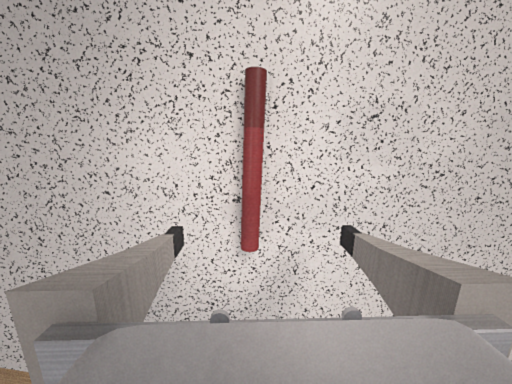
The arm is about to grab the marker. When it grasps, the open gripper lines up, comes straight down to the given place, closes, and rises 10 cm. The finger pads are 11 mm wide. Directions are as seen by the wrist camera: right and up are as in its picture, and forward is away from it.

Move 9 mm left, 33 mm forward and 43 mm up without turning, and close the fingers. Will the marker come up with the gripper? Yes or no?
Yes

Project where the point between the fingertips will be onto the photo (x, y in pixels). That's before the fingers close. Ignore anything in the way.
(251, 172)

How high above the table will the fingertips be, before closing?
7 mm

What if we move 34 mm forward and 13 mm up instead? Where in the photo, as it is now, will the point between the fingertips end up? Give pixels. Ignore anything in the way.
(261, 210)

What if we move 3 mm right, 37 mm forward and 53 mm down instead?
(265, 289)
